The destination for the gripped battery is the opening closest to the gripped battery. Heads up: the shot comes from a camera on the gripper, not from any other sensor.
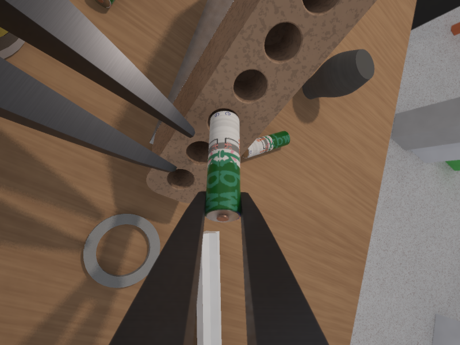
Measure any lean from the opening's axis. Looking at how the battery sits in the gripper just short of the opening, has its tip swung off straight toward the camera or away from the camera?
Its tip has swung 17° toward the camera.

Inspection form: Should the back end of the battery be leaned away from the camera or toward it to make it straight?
The back end should be leaned 17° toward the camera.

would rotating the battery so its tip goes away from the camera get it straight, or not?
yes

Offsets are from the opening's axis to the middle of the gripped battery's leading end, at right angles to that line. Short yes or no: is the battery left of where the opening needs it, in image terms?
No

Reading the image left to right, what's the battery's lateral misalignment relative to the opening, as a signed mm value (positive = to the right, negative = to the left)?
+0.9 mm

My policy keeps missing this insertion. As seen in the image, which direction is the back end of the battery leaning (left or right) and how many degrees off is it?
Left, 8 degrees

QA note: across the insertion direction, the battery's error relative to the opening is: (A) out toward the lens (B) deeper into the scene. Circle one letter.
A

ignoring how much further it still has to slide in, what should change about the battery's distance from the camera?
make it farther

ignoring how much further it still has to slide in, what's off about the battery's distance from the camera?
it's too close
